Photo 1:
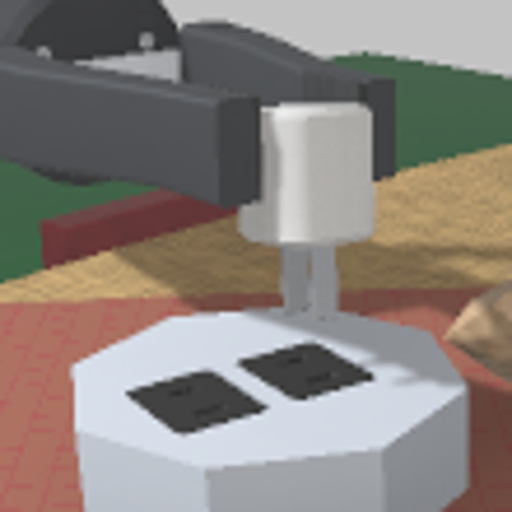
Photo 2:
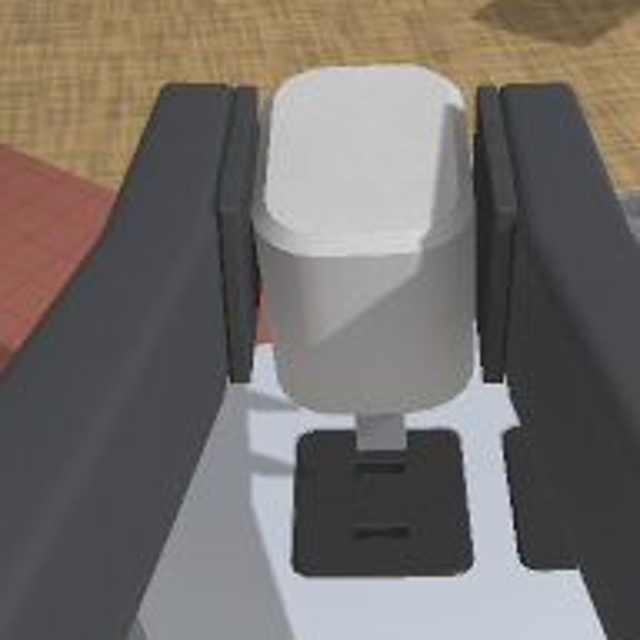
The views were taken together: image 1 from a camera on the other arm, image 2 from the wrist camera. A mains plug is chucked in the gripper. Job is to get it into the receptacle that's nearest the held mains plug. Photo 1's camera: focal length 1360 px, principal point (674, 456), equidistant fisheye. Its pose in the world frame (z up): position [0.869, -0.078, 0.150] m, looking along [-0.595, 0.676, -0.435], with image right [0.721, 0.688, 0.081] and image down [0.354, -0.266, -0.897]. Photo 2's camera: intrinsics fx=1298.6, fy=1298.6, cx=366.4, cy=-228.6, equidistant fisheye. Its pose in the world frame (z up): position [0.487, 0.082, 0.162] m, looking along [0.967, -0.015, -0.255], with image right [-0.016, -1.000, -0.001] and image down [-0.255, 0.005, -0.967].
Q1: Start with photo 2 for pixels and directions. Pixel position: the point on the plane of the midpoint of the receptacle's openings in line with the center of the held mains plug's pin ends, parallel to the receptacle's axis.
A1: (381, 482)
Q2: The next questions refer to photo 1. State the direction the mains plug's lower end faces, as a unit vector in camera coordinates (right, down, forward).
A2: [-0.01, 0.95, 0.30]
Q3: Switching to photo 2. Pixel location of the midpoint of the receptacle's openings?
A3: (380, 498)
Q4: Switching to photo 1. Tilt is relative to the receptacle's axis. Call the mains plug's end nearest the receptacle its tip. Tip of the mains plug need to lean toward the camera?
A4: No
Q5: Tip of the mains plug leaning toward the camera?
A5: Yes
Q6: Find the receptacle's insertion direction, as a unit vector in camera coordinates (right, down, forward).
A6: [-0.08, 0.90, 0.44]
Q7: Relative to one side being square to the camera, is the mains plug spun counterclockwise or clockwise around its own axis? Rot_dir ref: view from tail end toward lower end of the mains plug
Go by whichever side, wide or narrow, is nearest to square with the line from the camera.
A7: Counterclockwise
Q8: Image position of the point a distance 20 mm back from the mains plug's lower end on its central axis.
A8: (306, 229)
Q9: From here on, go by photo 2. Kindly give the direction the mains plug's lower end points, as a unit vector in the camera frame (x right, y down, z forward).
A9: [0.05, 0.91, 0.40]
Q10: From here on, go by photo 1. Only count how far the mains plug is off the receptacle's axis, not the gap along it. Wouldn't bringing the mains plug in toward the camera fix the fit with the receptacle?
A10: No
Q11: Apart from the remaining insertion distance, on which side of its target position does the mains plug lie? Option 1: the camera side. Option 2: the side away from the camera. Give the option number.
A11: 1
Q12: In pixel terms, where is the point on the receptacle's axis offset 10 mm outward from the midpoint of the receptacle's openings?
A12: (304, 329)
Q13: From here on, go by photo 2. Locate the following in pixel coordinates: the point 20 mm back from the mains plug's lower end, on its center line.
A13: (374, 312)
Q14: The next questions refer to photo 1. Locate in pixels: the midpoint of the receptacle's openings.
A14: (305, 369)
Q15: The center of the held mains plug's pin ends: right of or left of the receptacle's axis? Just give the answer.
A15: Right
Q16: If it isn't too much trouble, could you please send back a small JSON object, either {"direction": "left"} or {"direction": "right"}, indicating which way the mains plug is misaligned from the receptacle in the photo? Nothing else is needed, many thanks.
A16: {"direction": "right"}
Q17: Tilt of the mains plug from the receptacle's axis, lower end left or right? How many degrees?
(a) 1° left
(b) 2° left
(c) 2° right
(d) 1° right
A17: c
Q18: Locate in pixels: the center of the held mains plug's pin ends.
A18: (310, 316)
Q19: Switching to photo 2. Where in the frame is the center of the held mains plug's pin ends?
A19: (381, 410)
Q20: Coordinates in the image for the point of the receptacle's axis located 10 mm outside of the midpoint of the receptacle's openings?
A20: (380, 448)
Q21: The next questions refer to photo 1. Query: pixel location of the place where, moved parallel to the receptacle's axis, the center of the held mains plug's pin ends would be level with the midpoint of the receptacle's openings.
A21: (312, 373)
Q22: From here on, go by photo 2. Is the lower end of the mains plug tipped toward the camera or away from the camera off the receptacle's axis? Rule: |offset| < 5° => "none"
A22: Away
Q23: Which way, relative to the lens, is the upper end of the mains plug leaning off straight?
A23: Toward the lens
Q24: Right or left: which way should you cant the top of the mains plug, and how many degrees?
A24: Right, 3 degrees
